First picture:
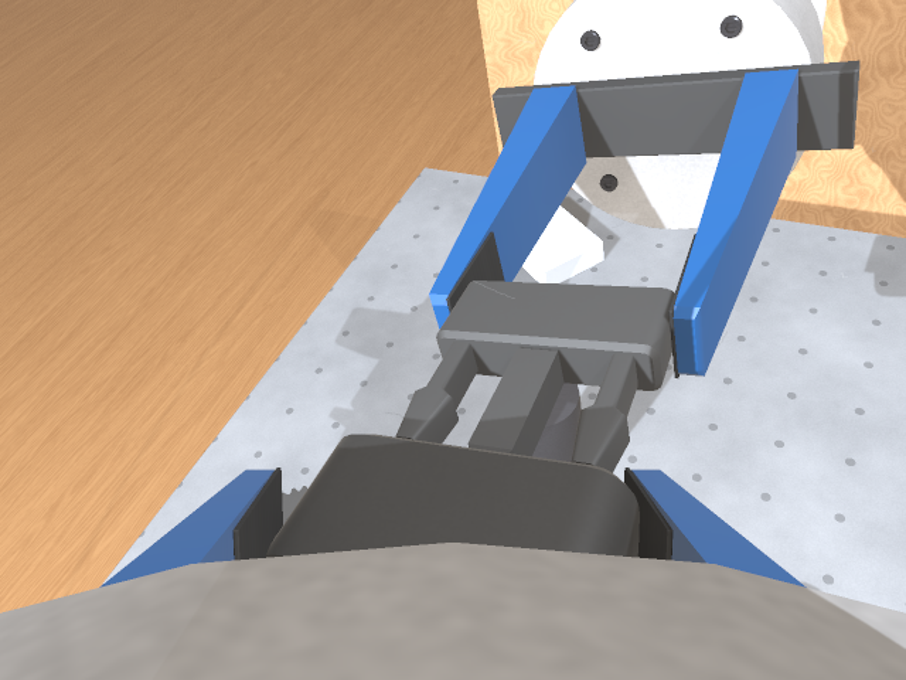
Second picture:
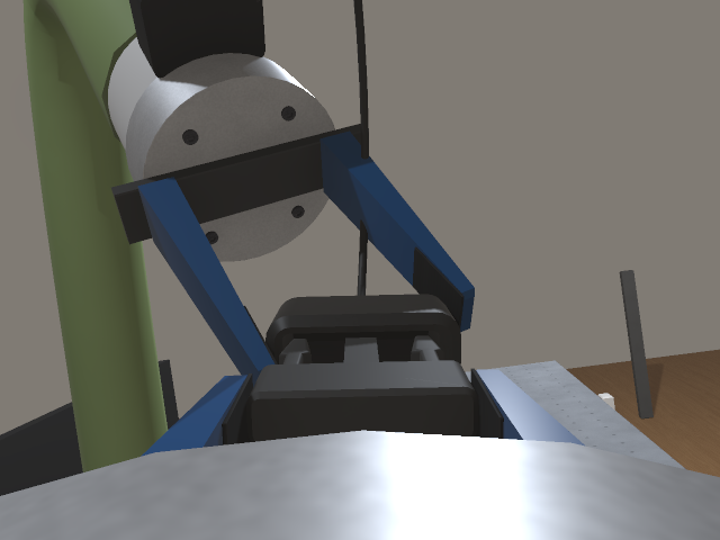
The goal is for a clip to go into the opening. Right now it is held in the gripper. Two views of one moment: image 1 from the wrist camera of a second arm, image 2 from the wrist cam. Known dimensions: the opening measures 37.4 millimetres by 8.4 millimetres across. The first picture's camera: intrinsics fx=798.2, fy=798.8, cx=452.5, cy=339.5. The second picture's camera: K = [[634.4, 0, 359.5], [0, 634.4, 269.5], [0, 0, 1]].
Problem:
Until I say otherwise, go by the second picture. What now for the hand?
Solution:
It's lined up and straight, so push it straight in.

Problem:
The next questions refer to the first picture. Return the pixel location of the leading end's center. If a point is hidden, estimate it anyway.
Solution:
[493, 465]

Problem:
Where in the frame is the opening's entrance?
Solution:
[488, 475]

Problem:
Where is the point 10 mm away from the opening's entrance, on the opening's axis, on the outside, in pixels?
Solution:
[510, 428]

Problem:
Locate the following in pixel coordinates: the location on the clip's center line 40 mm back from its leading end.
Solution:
[568, 306]

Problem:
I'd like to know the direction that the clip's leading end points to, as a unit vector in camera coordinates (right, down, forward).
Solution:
[-0.38, 0.63, -0.68]

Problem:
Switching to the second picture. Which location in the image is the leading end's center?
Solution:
[361, 351]

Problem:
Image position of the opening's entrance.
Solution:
[361, 349]

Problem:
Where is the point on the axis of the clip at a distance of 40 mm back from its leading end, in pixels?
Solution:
[362, 416]

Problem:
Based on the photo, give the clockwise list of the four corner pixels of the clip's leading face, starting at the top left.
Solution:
[291, 338], [430, 335], [430, 364], [292, 367]

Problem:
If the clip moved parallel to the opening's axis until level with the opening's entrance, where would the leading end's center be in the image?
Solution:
[361, 349]

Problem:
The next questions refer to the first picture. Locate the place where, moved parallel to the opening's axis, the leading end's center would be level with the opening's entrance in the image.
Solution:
[488, 475]
